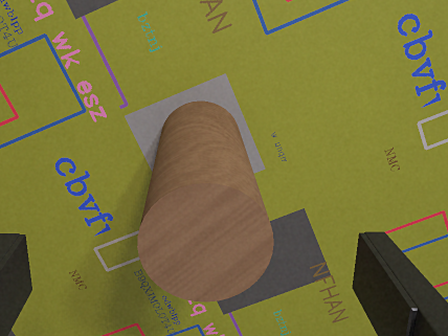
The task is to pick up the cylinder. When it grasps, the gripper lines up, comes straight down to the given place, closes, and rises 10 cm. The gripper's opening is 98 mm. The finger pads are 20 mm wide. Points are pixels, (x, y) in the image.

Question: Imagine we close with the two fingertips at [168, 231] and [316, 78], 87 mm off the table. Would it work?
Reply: No.
